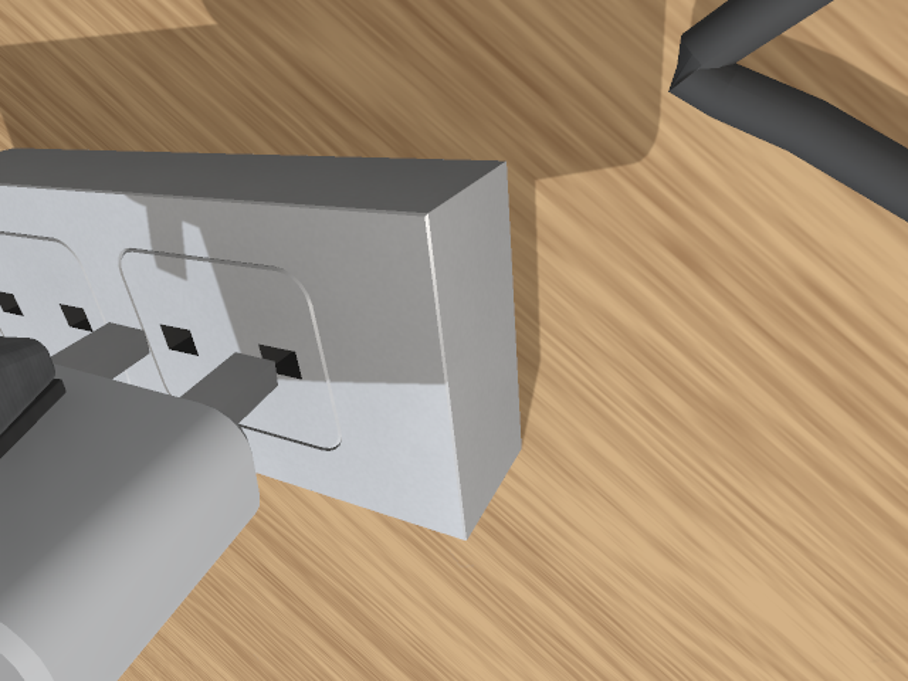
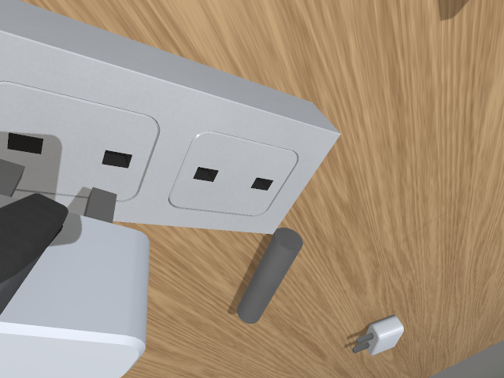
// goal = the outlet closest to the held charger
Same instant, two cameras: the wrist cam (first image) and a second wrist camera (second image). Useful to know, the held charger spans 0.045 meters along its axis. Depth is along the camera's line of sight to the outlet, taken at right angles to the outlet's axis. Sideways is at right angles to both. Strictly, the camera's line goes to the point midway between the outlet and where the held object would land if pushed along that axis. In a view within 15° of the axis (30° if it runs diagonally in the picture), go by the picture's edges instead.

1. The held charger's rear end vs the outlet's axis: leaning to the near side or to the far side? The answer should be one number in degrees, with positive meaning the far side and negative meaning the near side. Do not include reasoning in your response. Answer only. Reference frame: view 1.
-6.8
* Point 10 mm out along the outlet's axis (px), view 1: [177, 383]
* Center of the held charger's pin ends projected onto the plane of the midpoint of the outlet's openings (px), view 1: [230, 327]
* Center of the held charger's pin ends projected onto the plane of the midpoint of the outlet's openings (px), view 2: [61, 163]
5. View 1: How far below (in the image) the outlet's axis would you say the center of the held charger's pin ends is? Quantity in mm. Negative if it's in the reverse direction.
-2.7
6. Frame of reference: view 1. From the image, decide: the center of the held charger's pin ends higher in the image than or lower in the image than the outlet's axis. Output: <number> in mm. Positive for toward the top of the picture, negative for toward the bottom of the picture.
2.7
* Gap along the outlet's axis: 7.5 mm
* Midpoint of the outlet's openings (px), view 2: [74, 152]
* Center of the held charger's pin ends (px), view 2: [58, 181]
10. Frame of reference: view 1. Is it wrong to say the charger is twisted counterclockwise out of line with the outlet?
Yes
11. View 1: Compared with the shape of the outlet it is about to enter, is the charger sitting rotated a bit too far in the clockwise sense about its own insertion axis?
Yes
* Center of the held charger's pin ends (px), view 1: [193, 351]
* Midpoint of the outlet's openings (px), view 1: [227, 350]
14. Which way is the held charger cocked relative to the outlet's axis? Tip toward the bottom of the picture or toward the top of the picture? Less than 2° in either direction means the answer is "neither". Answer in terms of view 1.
Up
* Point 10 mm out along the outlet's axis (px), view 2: [72, 175]
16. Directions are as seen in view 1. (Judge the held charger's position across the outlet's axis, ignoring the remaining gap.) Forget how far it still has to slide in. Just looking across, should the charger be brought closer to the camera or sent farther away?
farther away
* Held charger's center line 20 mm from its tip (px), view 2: [37, 240]
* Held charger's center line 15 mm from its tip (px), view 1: [112, 411]
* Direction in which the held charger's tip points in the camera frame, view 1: [0.33, -0.48, 0.82]
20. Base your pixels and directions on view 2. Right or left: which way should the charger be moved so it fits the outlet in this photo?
right
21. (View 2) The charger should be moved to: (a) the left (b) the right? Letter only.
b
